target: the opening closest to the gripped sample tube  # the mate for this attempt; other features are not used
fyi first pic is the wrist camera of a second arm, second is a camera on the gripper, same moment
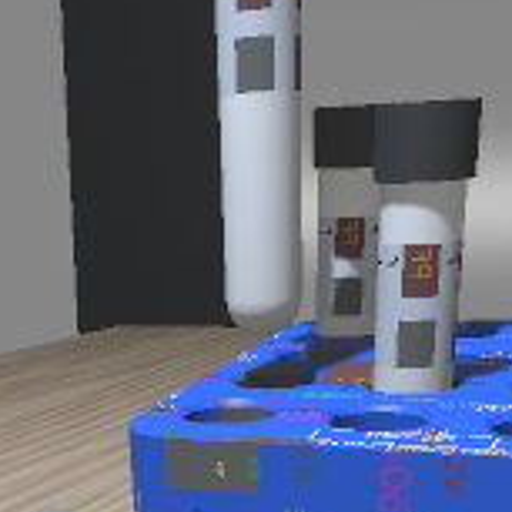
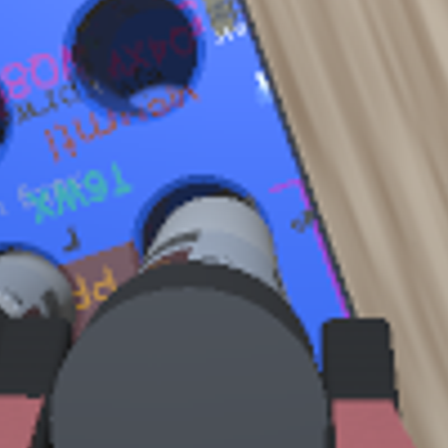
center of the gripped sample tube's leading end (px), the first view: (264, 335)
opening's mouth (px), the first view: (276, 378)
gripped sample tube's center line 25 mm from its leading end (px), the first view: (262, 207)
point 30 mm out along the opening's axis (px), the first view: (275, 227)
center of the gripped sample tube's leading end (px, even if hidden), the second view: (216, 249)
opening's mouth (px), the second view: (202, 246)
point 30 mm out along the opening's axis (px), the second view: (186, 274)
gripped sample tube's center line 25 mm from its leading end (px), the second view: (211, 277)
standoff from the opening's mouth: 8.8 mm
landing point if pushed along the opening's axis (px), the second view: (219, 242)
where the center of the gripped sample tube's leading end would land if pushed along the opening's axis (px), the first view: (265, 377)
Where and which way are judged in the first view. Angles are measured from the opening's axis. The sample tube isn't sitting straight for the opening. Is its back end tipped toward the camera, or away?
Away
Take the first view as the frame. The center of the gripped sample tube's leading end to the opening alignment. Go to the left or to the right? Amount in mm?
2.3 mm right
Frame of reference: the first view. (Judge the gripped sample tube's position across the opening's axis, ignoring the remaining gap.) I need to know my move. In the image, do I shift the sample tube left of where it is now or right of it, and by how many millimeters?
Right of it, 2.3 mm
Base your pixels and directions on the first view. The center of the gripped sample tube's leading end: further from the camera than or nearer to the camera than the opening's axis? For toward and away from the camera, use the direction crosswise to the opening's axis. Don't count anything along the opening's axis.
further
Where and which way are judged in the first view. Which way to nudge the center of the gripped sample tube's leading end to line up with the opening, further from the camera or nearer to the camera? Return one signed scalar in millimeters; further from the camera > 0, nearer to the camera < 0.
-1.0
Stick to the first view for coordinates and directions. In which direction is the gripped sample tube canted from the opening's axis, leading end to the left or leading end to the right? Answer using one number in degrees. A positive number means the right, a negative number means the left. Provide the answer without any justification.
1
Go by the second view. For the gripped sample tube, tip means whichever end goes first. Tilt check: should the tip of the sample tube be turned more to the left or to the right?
right
